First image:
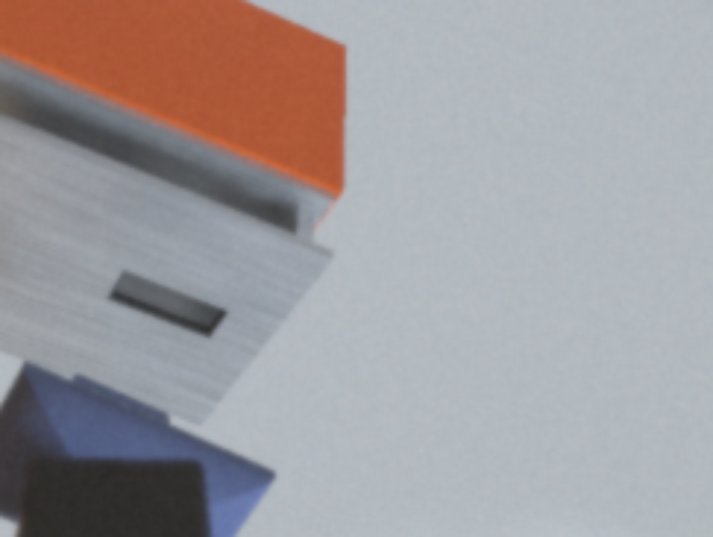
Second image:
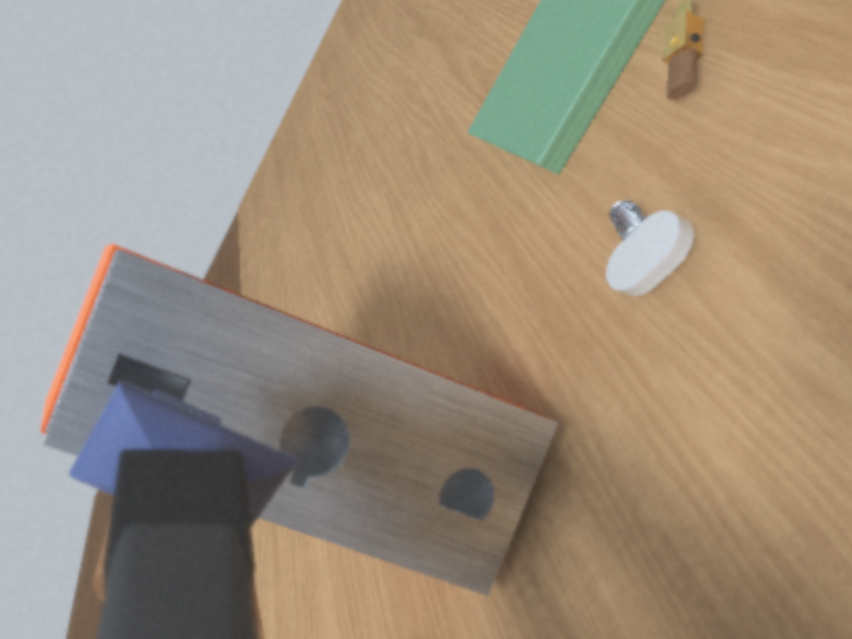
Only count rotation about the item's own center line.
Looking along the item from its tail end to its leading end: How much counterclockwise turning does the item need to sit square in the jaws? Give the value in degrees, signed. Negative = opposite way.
26.5
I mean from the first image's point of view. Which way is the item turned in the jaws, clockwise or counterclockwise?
clockwise
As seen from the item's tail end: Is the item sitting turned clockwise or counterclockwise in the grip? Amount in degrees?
clockwise, 26.5°
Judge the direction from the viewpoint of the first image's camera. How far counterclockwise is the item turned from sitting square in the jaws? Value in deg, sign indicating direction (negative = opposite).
-26.5
